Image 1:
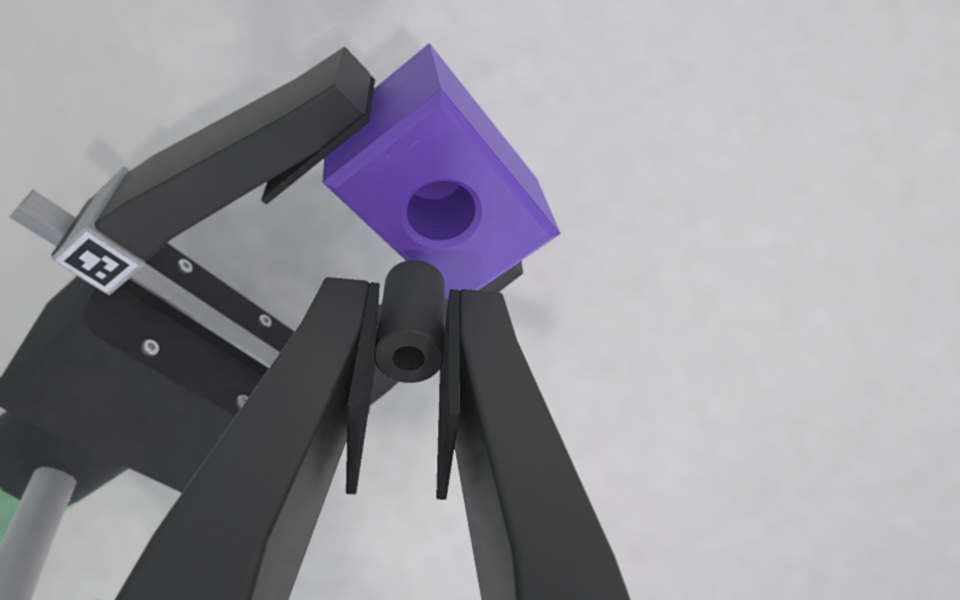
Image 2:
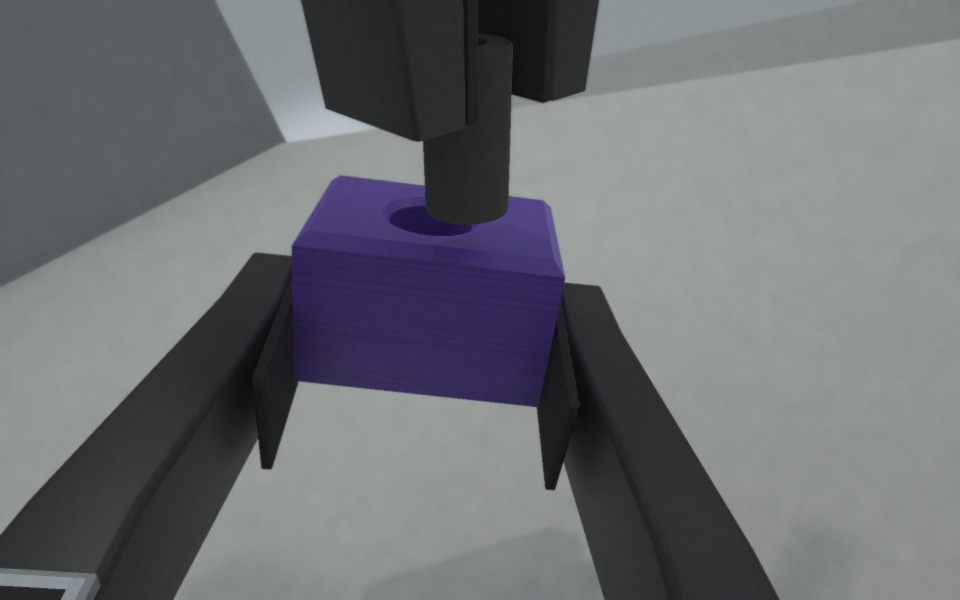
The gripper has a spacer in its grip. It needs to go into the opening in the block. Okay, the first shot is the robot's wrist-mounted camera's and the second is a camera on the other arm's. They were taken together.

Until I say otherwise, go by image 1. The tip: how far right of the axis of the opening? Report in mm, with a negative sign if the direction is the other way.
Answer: -9.1
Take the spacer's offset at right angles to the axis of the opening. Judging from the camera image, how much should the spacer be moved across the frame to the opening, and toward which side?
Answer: 9.1 mm toward the right
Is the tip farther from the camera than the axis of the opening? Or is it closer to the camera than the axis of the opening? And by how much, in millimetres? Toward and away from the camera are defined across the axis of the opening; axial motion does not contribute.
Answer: 13.8 mm farther
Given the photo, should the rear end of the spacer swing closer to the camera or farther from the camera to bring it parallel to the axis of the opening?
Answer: farther
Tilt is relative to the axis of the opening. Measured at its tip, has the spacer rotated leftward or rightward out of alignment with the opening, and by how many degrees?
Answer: Rightward, 6°
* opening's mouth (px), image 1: [442, 214]
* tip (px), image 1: [415, 285]
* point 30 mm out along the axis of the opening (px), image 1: [455, 288]
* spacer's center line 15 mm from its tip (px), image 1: [411, 321]
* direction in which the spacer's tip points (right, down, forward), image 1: [-0.03, -0.57, 0.82]
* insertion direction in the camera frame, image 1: [-0.14, -0.62, 0.77]
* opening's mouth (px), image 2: [431, 215]
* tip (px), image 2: [467, 206]
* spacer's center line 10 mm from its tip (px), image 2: [466, 153]
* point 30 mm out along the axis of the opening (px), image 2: [446, 64]
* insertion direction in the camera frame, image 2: [-0.12, 0.87, 0.49]
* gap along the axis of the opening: 8.8 mm
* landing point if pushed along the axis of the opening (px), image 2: [461, 250]
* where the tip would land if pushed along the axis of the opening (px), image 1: [412, 264]
